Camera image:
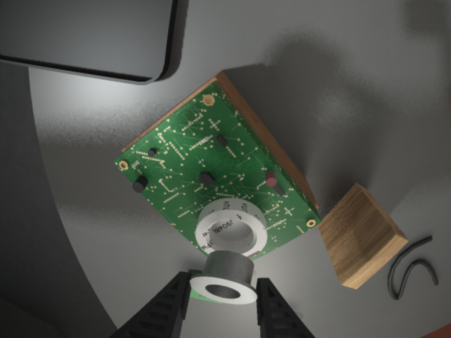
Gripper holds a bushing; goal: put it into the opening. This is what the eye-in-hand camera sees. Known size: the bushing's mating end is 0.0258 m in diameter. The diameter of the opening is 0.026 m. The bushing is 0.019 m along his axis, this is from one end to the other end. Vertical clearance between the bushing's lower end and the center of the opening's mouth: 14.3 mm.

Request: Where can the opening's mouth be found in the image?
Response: (231,237)
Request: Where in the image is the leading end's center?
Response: (230,262)
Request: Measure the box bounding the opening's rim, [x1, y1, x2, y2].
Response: [208, 221, 253, 253]
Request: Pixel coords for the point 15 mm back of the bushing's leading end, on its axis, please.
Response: (224,285)
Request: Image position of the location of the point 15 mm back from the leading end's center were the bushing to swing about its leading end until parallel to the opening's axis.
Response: (229,282)
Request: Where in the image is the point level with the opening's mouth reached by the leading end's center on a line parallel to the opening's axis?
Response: (231,245)
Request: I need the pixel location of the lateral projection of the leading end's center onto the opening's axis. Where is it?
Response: (230,254)
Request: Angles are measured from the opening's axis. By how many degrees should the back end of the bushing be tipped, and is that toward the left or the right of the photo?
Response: 9°, toward the right.
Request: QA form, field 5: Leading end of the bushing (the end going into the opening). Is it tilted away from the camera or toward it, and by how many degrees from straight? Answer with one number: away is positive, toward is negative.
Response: -14°
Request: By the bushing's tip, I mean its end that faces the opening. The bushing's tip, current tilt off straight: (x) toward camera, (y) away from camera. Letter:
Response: x
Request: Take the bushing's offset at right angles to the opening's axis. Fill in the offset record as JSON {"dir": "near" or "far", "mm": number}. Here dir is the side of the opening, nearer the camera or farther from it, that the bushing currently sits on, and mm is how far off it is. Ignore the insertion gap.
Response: {"dir": "far", "mm": 6.5}
